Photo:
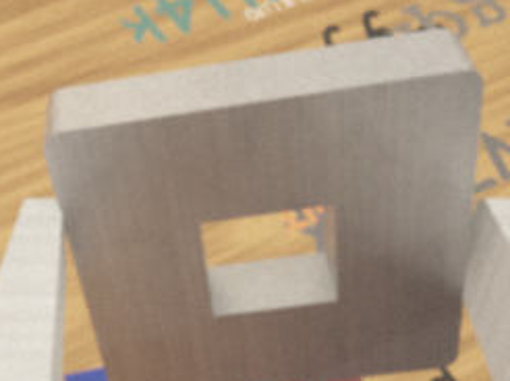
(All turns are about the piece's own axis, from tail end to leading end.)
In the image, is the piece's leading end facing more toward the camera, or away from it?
away
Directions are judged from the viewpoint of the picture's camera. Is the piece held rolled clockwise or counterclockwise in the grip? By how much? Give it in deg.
10.4° counterclockwise
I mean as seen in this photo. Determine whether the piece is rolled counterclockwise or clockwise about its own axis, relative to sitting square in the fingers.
counterclockwise
